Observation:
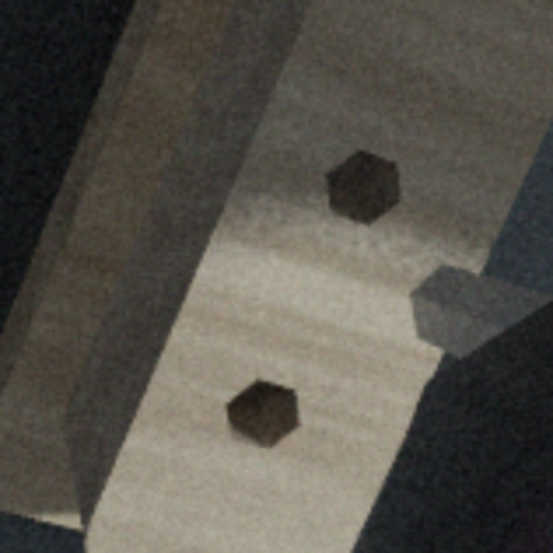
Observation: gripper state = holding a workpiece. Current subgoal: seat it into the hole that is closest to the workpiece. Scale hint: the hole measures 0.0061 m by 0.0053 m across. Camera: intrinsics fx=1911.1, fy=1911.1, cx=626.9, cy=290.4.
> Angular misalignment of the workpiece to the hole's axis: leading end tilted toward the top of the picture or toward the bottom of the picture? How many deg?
17.4° down
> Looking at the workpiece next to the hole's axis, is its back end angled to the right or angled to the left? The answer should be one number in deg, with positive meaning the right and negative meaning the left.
2.3
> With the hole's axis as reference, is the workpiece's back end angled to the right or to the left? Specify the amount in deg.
2.3° right
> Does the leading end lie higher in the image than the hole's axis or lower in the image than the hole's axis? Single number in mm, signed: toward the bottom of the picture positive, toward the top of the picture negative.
-0.3
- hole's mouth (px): (363, 188)
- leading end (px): (449, 307)
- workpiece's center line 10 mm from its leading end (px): (496, 325)
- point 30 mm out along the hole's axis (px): (473, 363)
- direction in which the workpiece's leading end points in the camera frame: [-0.36, -0.09, 0.93]
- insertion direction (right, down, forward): [-0.33, -0.39, 0.86]
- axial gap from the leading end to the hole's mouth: 22.5 mm
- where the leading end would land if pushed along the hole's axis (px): (370, 183)
